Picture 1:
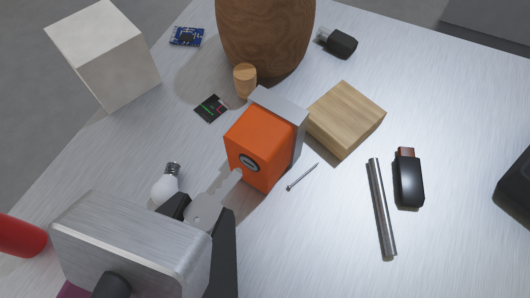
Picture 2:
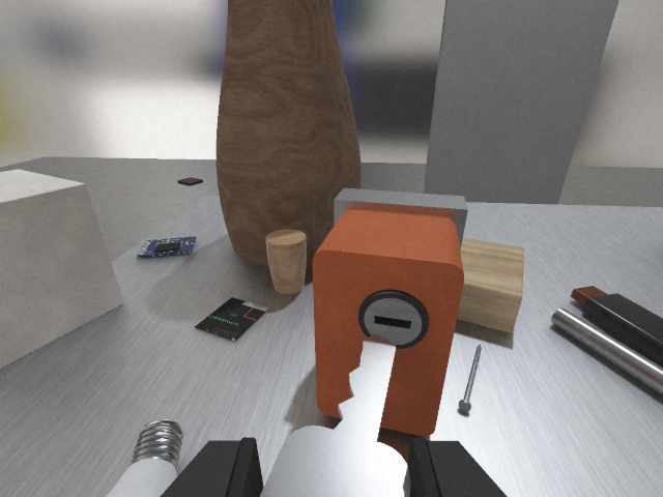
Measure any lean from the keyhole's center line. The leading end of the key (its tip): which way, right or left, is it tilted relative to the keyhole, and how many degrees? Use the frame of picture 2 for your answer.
Right, 3°

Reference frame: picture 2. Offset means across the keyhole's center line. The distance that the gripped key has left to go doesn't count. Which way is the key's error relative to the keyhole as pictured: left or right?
Left

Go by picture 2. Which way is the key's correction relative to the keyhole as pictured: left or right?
Right

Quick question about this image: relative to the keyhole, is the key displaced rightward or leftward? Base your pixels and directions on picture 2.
It's displaced leftward.

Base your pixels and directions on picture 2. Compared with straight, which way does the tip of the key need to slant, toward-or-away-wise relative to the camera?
Away from the camera

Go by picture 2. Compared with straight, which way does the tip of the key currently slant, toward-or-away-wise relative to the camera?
Toward the camera

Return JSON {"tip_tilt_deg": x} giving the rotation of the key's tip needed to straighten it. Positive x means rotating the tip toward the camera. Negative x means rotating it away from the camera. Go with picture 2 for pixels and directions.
{"tip_tilt_deg": -3}

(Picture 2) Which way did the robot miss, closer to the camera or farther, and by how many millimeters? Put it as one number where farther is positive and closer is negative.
+0.9 mm
